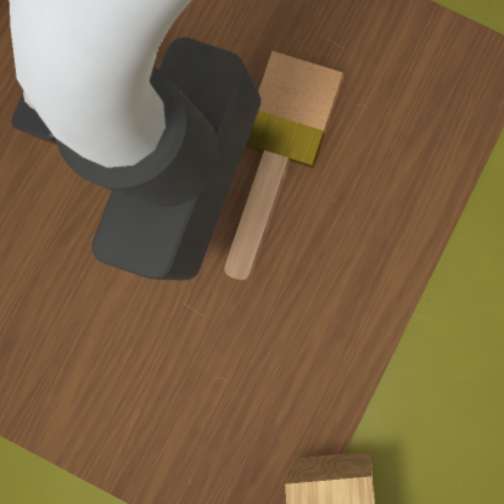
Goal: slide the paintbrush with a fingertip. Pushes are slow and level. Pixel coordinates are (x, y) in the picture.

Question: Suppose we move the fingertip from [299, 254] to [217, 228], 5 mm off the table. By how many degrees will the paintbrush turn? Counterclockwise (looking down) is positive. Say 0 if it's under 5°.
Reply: -22

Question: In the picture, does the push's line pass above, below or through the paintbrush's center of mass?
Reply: Below it
